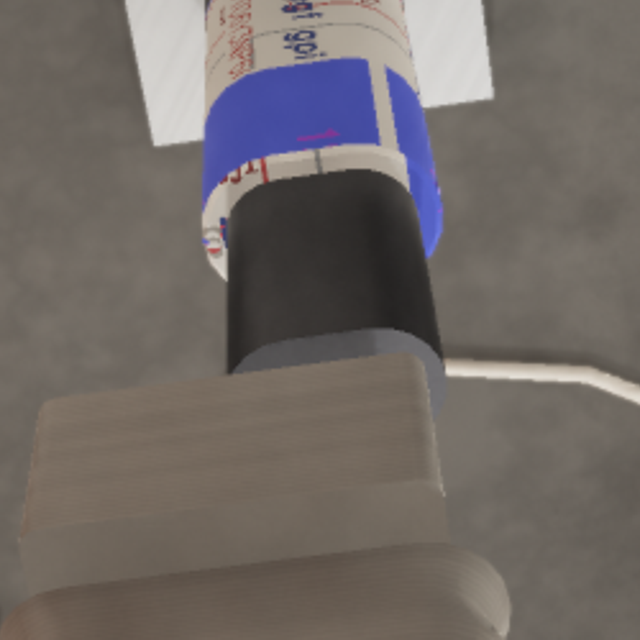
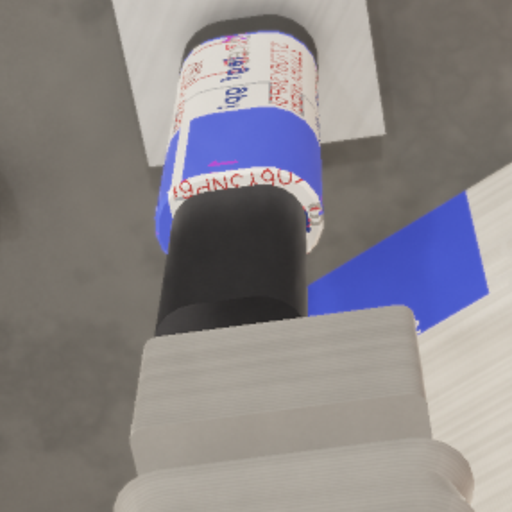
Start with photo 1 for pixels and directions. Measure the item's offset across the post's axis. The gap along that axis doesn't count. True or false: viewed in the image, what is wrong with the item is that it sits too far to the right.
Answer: False
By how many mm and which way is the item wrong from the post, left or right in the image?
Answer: 7.7 mm left
